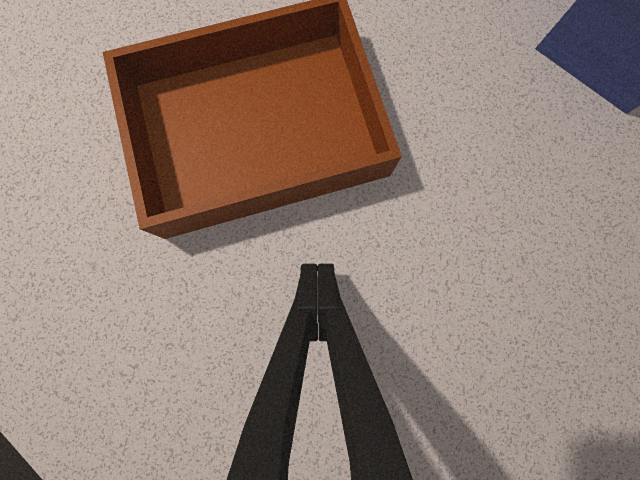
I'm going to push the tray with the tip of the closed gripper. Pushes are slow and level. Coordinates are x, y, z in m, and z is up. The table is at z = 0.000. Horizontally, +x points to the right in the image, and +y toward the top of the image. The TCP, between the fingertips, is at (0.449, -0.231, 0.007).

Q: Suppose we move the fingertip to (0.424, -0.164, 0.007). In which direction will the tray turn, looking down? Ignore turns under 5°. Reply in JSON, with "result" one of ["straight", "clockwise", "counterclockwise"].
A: {"result": "straight"}

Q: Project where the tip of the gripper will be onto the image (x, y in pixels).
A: (263, 137)

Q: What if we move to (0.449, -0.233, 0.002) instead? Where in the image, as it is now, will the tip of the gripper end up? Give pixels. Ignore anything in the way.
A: (317, 283)

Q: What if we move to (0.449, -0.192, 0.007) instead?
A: (317, 195)

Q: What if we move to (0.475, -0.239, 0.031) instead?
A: (385, 295)

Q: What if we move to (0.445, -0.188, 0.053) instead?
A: (303, 143)
